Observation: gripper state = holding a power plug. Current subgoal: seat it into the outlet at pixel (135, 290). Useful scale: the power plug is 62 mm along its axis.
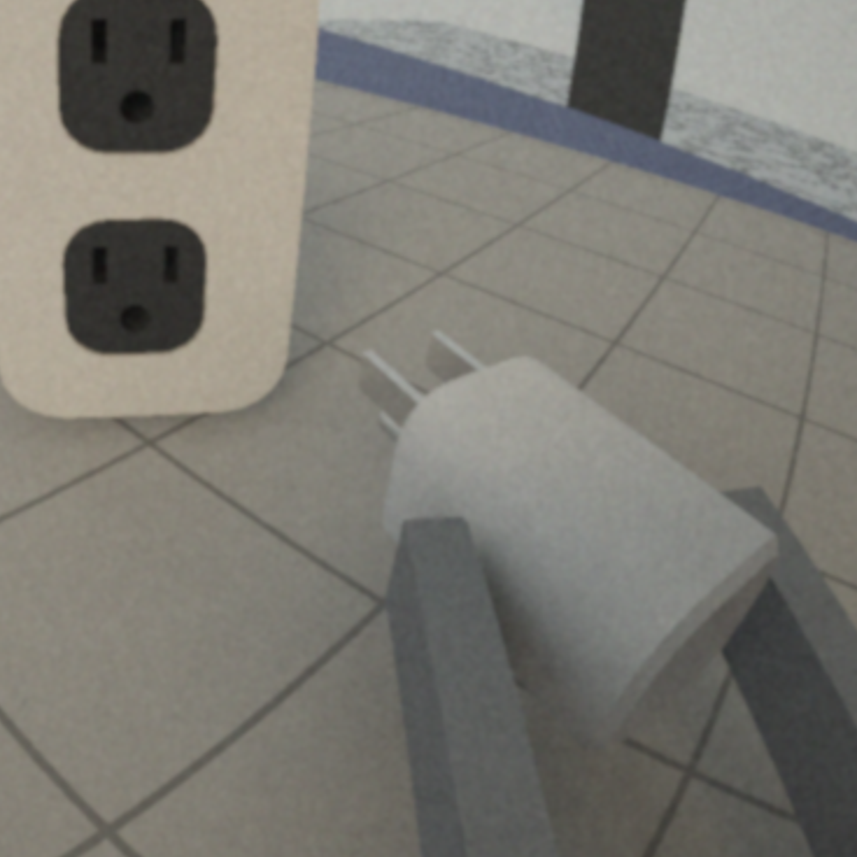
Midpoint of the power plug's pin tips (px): (393, 384)
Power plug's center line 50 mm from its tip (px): (627, 596)
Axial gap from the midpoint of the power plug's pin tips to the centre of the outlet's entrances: 32 mm
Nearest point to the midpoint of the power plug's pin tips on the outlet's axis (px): (148, 395)
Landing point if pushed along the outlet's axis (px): (335, 288)

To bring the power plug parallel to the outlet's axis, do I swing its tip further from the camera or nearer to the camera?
Further

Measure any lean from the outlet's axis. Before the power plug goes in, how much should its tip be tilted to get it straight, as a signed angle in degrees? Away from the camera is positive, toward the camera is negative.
+5.4°

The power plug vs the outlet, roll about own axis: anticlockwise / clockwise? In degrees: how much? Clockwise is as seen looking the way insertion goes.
Anticlockwise, 1.9°

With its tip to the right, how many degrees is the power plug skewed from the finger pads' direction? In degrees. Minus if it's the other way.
-26.5

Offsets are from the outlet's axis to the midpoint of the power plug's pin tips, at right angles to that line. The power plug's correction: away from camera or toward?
Toward the camera.

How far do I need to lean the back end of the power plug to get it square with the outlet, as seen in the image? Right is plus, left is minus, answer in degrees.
-14.2°

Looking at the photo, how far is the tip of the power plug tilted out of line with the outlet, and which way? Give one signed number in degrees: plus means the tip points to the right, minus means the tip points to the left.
-14.2°
